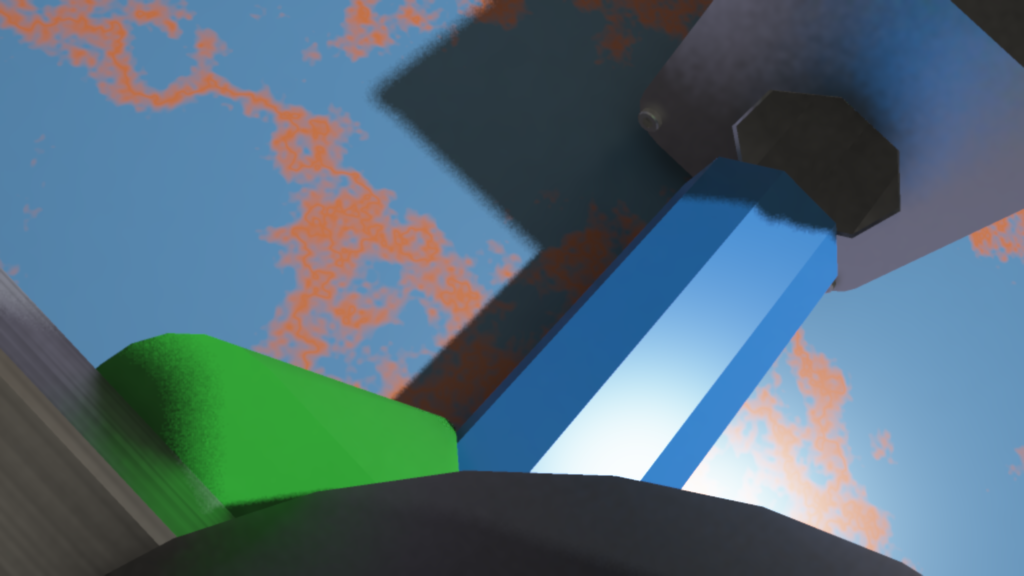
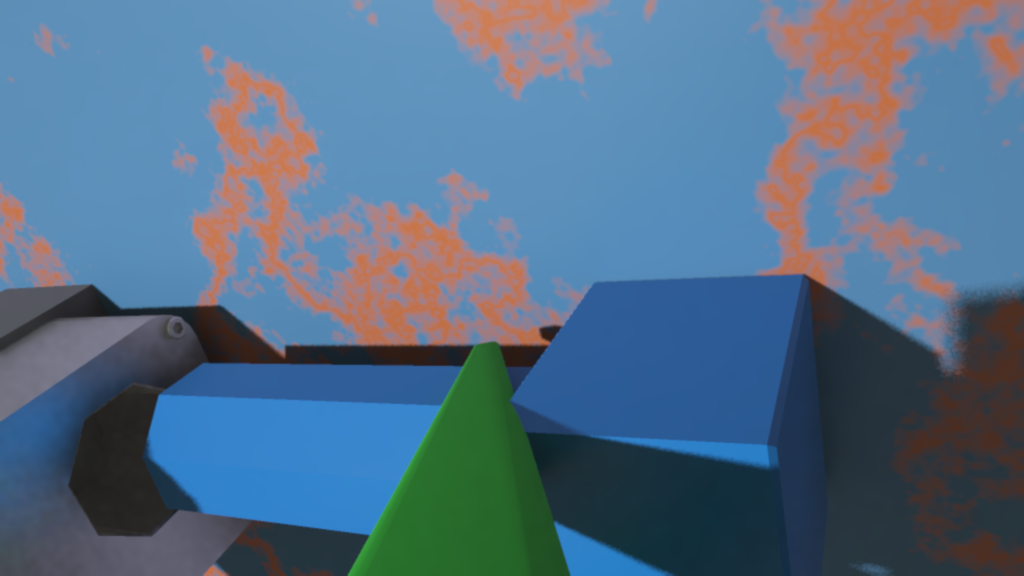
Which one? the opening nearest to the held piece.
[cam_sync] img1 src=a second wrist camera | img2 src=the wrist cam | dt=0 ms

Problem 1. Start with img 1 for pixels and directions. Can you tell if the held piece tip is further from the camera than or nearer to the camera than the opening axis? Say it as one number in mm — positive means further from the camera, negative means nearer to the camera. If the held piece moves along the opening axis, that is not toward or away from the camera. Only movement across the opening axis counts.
8.6
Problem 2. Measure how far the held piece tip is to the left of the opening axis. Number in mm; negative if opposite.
0.7
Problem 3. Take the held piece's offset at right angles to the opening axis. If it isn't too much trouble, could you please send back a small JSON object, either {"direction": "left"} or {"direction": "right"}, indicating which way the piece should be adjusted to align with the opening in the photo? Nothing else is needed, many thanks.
{"direction": "right"}
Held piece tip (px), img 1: (758, 228)
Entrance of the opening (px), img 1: (812, 166)
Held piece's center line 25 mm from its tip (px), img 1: (695, 304)
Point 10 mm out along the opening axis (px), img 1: (789, 194)
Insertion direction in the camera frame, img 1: [0.64, -0.65, 0.41]
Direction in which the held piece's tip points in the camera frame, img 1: [0.64, -0.65, 0.41]
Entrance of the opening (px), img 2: (142, 460)
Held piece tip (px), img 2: (208, 438)
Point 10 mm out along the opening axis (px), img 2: (170, 462)
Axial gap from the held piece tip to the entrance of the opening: 15.0 mm
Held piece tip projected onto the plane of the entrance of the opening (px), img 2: (166, 435)
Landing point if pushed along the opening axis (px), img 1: (792, 186)
